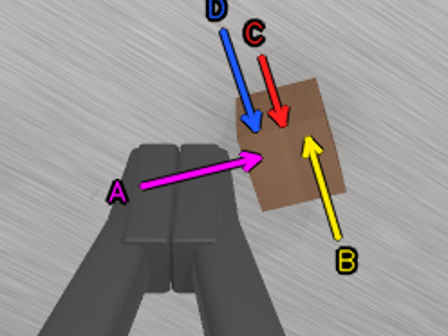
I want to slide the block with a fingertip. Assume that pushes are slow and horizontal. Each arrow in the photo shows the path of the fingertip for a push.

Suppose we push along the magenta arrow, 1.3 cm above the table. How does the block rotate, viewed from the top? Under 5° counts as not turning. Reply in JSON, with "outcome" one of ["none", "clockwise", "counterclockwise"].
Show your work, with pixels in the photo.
The push goes from (142, 186) to (258, 158).
In the photo, it goes mostly right.
The center of mass is at (289, 143). Projected to the push's height, it's at (290, 150).
The push's line passes through the center of mass.
Pushing right, through the center of mass, slides it with almost no turn.
Answer: {"outcome": "none"}
